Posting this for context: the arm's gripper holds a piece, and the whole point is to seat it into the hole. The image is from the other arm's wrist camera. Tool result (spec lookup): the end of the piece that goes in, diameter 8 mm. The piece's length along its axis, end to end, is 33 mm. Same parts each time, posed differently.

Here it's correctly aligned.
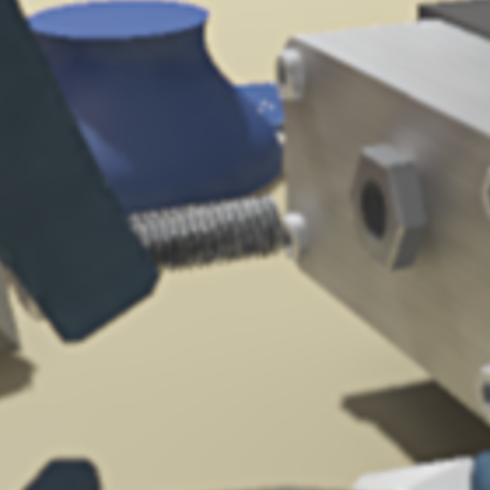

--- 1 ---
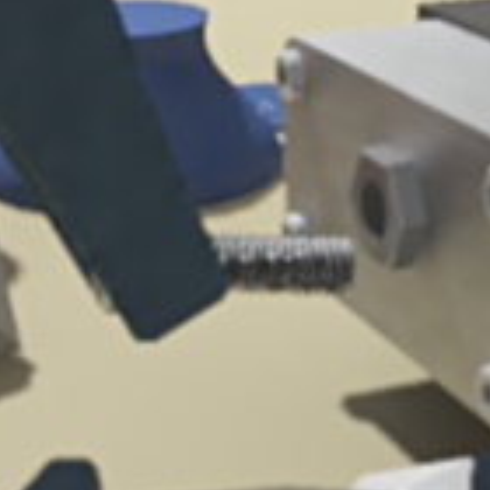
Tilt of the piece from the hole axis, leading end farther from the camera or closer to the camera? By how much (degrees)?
closer, 3 degrees
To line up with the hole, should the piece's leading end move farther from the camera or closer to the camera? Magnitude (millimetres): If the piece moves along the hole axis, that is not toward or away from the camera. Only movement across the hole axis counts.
closer, 4 mm
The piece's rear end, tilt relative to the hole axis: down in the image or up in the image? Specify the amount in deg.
up, 11 degrees
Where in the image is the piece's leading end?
x=347, y=267
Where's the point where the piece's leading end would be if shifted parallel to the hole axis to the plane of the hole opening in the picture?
x=369, y=263
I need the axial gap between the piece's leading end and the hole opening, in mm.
3 mm
